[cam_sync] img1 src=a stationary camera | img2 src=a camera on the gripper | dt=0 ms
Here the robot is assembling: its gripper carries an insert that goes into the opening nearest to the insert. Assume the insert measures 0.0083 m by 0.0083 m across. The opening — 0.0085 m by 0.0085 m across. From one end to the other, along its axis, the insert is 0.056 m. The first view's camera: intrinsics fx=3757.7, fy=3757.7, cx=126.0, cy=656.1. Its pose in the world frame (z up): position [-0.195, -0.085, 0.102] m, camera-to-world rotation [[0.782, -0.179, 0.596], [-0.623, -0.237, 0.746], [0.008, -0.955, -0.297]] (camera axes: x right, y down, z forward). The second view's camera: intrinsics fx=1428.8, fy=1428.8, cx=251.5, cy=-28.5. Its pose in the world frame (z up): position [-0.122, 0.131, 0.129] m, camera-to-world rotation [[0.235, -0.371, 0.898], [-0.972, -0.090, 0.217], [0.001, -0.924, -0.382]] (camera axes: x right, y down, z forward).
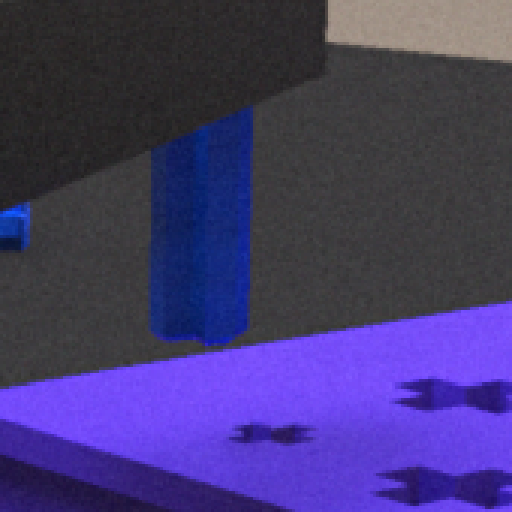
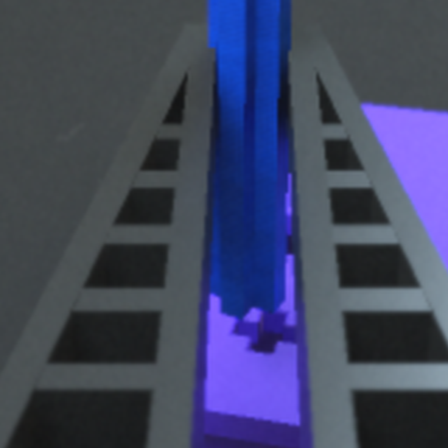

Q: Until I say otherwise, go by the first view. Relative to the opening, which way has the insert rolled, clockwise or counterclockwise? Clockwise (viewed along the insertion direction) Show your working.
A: Across its bottom, its midline runs from (162, 340) to (234, 333)
Matched to the opening, that would run from (167, 341) to (229, 331)
So it's rolled about 13° clockwise
Answer: Clockwise

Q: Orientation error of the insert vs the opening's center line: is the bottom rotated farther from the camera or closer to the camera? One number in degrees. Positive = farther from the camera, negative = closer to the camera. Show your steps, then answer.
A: If it were straight, the insert would be seen about 78° from end-on
It's seen about 77° from end-on
Its tail end leans 78 - 77 = 1° closer to the camera, so its bottom points farther from the camera
Answer: 1

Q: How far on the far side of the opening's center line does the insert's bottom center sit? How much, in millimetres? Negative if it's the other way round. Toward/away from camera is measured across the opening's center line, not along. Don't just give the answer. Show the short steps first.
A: The first view: bottom at (198, 336), opening at (269, 432)
The second view: bottom at (247, 301), opening at (267, 330)
Let g be the gap along the axis, d the offset away from the first view's camera, and s the offset to the right in the first view
s ≈ -6.4 mm
In the first view it looks 8.3 mm out along the axis: 0.97 g + 0.24 d = 8.3
In the second view it looks -2.4 mm across the axis (right is positive): -0.6 d + 0.8 s = -2.4
Solving: g = 9.7 mm, d = -4.5 mm
Answer: -4.5

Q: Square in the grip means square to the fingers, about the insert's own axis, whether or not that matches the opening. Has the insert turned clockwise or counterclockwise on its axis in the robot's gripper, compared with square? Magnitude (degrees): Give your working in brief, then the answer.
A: Across its bottom, its midline runs from (162, 340) to (234, 333)
Square in the fingers, that would run from (174, 343) to (222, 329)
So it's rolled about 26° clockwise
Answer: Clockwise, 26 deg
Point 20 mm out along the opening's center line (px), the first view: (273, 211)
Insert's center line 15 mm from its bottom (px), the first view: (201, 166)
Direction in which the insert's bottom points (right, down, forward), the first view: [-0.01, 0.95, 0.30]
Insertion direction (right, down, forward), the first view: [-0.01, 0.95, 0.30]
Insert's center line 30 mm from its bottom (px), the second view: (249, 67)
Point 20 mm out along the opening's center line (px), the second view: (268, 189)
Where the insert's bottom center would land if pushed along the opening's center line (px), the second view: (247, 369)
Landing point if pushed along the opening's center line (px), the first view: (196, 443)
